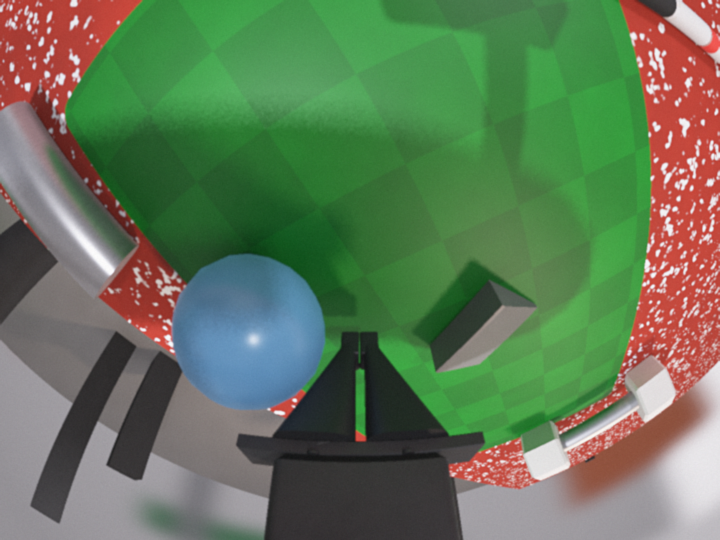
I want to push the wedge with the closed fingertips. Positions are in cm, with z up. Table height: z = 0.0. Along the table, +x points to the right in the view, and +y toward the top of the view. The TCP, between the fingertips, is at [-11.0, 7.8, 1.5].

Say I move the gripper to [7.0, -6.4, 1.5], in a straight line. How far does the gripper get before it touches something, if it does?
About 4.3 cm

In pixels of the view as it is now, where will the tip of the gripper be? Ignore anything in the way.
[540, 422]

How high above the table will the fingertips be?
1.5 cm
